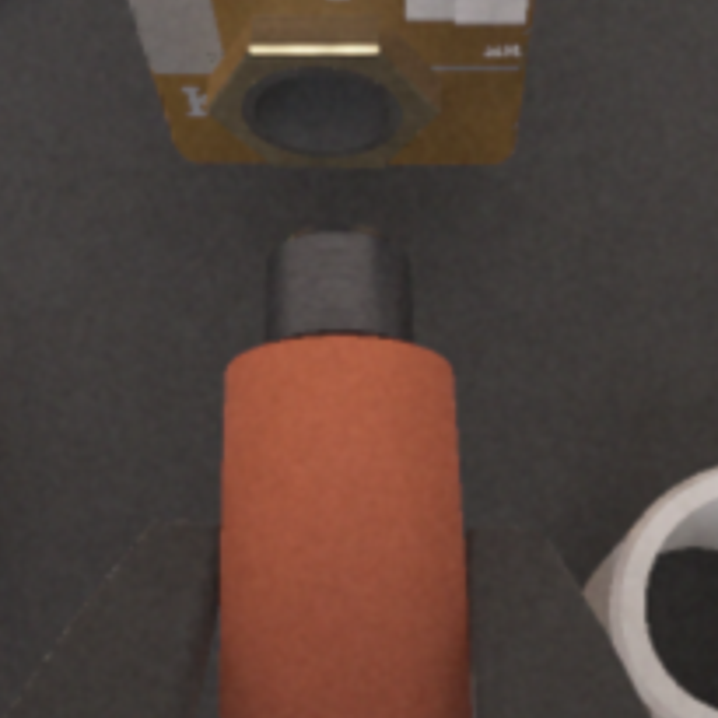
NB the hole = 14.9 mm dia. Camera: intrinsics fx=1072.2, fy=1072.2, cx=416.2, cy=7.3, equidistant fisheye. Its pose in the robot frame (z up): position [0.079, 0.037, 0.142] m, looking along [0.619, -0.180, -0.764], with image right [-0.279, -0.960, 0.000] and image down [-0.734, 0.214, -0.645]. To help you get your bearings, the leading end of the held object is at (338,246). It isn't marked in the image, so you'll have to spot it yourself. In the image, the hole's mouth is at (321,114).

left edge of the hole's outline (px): (254,110)
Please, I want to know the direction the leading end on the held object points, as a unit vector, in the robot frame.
[0.97, -0.24, 0.01]
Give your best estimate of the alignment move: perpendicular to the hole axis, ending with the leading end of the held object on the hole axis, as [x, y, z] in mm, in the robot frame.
[0.7, 2.5, -1.8]
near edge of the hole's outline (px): (323,74)
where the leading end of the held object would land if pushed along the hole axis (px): (344,104)
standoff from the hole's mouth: 17.2 mm
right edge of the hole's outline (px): (389,118)
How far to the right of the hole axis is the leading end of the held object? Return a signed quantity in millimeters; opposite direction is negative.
2.5
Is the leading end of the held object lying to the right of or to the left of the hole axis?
right
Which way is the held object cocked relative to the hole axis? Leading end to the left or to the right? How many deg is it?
left, 3°
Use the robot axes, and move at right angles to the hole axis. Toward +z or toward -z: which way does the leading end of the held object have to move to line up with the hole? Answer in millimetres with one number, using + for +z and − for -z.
-1.8
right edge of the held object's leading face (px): (388,247)
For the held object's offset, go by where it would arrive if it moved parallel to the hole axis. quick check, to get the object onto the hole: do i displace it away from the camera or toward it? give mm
away from the camera, 2.1 mm
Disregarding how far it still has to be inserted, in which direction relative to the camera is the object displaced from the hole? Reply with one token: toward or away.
toward
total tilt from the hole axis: 3°
